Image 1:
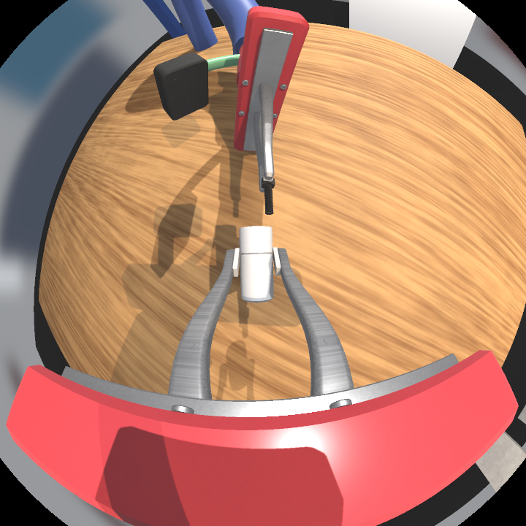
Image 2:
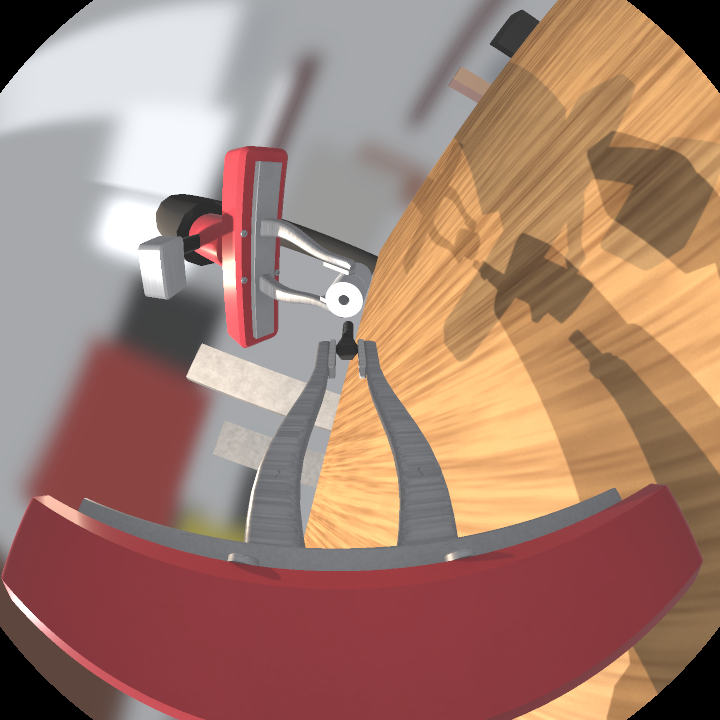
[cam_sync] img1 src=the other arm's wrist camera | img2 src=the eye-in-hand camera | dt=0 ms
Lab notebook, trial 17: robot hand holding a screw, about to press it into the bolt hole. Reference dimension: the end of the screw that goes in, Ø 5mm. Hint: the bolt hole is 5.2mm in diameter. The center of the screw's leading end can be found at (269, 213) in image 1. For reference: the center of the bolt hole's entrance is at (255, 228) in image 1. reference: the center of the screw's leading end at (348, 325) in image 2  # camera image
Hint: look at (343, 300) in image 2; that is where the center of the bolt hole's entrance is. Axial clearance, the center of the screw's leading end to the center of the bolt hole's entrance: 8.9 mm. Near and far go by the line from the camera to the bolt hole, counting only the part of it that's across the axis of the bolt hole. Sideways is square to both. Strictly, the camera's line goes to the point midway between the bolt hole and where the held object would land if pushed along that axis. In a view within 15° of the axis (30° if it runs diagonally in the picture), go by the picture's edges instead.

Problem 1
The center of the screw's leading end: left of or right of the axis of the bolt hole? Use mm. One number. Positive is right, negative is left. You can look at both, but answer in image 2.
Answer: 6.9
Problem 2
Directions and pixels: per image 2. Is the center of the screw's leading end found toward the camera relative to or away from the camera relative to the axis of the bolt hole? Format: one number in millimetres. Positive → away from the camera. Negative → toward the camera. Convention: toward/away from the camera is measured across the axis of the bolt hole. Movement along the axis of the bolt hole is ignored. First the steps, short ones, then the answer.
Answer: Image 2: leading end at (348, 325), bolt hole at (343, 300)
Image 1: leading end at (269, 213), bolt hole at (255, 228)
Let g be the gap along the axis, d the offset away from image 2's camera, and s the offset to the right in image 2
s ≈ 6.9 mm
In image 2 it looks 9.3 mm out along the axis: 0.42 g + 0.91 d - 0.06 s = 9.3
In image 1 it looks 8.3 mm out along the axis: 0.99 g + 0.03 d - 0.11 s = 8.3
Solving: g = 9.0 mm, d = 6.5 mm
Final answer: 6.5
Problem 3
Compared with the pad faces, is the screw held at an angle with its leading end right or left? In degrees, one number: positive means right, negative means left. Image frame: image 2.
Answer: 2
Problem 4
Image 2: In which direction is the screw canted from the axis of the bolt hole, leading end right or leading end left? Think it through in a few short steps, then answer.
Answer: Leading end at (348, 325)
20 mm back along its center line: (346, 348)
If it were straight, that would be at (339, 347)
The difference has a component of 7.4 px right
At about 2.49 px/mm, that's 7.4 / 2.49 = 3.0 mm
Its back end leans asin(3.0 / 20) = 9° that way, so its leading end points left
Final answer: Left
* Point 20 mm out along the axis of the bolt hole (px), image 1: (254, 193)
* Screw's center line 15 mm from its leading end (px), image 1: (268, 190)
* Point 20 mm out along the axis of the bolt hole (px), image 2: (334, 317)
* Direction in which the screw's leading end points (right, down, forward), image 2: [-0.01, -0.57, 0.82]
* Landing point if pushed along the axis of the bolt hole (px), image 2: (351, 317)
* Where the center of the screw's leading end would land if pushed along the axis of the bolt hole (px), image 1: (269, 228)
